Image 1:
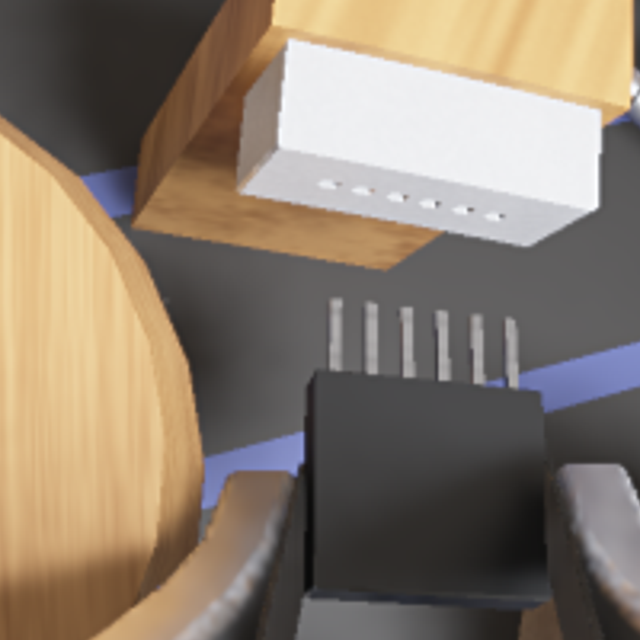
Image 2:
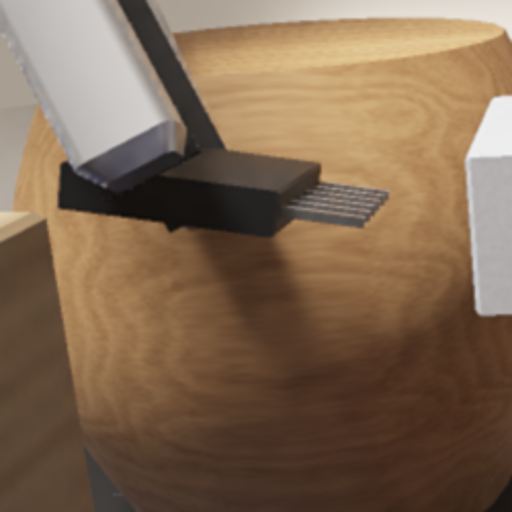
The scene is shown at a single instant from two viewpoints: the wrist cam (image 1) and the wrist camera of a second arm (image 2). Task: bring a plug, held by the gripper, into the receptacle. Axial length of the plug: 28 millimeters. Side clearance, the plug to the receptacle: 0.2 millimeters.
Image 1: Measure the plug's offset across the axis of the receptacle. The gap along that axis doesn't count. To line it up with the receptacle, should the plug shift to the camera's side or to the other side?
the camera's side
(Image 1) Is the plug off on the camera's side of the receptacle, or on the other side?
the other side
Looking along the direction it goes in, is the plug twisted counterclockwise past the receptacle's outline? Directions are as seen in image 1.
Yes.
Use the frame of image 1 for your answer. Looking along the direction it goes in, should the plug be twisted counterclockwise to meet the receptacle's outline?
No.
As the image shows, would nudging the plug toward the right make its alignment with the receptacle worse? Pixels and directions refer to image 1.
Yes
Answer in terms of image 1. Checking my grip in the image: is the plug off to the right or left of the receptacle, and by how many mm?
Right, 2 mm
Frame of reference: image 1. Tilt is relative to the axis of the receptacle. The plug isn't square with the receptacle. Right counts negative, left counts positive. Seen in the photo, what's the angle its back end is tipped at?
-4.3°
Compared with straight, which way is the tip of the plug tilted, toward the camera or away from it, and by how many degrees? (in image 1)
Away from the camera, 9.9°
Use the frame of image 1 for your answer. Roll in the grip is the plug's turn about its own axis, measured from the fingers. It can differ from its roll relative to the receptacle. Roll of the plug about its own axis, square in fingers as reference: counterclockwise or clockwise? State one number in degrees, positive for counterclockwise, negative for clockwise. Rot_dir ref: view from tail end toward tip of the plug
-17.6
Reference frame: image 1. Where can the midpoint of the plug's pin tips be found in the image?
(423, 311)
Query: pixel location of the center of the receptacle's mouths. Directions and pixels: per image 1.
(414, 200)
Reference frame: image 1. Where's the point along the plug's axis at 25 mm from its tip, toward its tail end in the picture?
(427, 564)
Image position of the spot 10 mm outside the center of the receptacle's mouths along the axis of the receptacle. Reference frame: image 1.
(407, 299)
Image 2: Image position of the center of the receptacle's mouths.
(484, 195)
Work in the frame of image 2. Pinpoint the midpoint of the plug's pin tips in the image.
(377, 208)
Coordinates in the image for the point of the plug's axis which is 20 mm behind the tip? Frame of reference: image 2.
(181, 181)
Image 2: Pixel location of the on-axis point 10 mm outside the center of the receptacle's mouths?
(387, 199)
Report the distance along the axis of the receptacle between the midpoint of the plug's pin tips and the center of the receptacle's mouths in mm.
11 mm
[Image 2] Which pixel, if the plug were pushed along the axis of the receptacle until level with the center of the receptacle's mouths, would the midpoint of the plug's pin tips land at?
(483, 203)
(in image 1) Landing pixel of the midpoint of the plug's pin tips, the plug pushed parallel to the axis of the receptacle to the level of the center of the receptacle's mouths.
(430, 205)
